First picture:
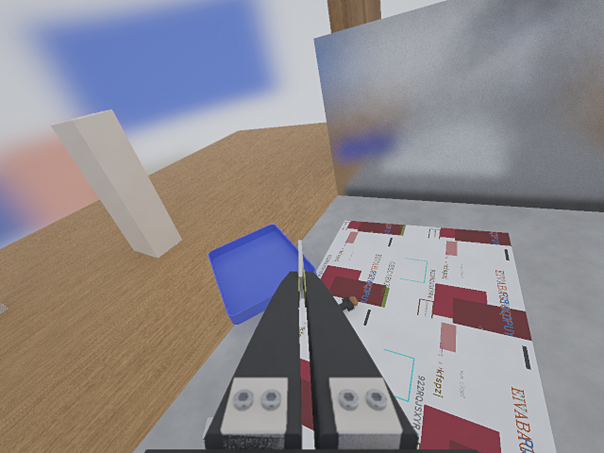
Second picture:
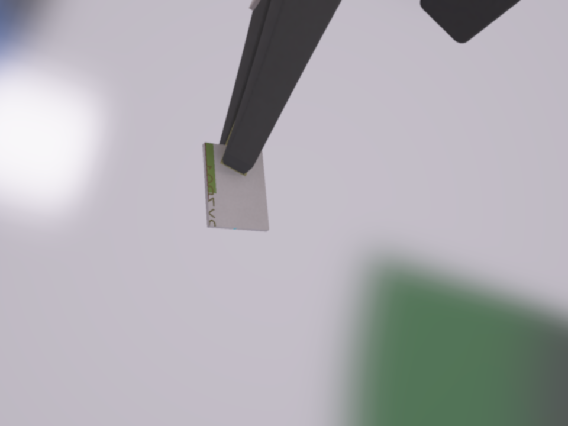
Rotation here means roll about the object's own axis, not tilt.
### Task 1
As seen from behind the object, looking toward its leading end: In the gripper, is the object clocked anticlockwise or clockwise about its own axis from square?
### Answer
anticlockwise
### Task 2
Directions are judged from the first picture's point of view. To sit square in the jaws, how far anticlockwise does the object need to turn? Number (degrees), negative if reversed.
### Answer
-4.5
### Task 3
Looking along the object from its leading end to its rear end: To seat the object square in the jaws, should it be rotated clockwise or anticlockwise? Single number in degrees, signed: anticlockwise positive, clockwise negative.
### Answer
4.5
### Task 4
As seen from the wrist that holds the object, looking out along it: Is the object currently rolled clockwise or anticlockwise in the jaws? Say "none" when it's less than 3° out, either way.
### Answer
anticlockwise
